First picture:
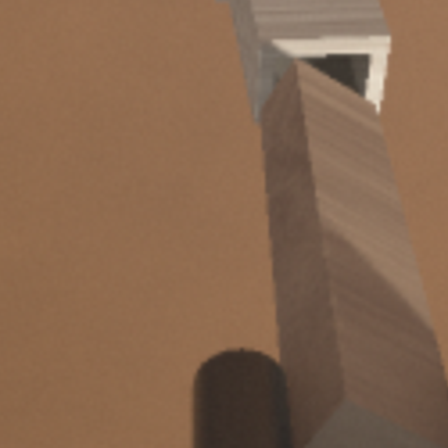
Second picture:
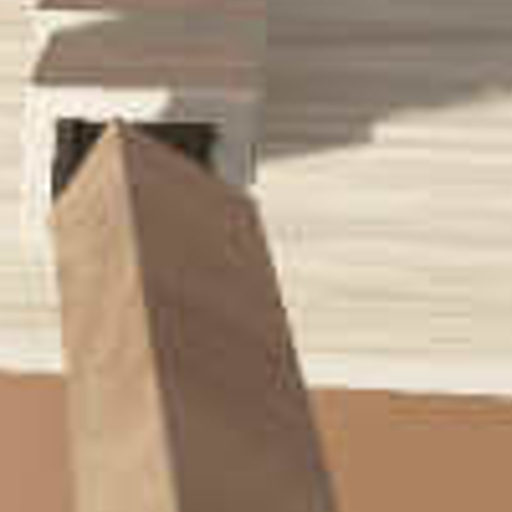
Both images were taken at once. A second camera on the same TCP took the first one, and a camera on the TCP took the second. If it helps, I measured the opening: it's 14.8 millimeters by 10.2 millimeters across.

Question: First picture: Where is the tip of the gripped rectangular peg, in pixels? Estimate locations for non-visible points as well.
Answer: (317, 107)
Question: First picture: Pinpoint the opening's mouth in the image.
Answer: (321, 82)
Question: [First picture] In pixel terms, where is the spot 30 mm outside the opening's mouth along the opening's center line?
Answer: (355, 208)
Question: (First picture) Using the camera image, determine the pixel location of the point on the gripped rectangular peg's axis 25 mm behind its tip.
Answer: (330, 184)
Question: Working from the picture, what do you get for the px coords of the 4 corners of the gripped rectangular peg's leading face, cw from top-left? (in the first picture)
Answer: (295, 57), (375, 104), (338, 155), (259, 110)
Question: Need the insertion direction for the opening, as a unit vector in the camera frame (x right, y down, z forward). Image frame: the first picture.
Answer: [-0.08, -0.73, 0.68]
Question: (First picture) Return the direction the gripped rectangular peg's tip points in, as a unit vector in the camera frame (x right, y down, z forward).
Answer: [0.02, -0.57, 0.82]
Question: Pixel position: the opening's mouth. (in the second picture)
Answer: (134, 179)
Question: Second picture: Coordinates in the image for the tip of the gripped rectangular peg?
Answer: (153, 203)
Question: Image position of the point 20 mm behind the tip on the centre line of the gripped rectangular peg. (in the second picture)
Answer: (171, 306)
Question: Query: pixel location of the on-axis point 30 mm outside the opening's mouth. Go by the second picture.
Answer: (124, 250)
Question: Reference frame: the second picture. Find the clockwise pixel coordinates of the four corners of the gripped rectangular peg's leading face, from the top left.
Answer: (114, 114), (255, 198), (189, 288), (51, 209)
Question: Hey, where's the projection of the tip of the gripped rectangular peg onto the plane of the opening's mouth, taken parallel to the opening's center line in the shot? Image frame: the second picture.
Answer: (154, 188)
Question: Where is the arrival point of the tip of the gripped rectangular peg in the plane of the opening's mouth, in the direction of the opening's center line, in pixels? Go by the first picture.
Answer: (309, 79)
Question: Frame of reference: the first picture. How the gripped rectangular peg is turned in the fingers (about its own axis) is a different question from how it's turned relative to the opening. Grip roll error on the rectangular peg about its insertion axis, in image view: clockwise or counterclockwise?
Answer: clockwise
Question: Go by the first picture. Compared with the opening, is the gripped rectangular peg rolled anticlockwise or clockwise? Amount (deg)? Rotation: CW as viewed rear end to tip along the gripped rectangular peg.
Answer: 30 degrees clockwise
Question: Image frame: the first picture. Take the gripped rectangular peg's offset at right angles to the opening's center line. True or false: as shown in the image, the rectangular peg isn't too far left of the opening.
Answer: False
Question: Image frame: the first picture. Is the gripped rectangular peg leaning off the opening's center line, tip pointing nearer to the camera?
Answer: no
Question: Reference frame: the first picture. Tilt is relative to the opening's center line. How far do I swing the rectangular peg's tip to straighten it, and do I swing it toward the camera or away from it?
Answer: 13°, toward the camera
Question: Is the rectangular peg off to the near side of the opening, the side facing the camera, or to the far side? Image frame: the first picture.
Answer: near
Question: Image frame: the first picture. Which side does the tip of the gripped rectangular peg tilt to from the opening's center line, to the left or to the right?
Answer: right
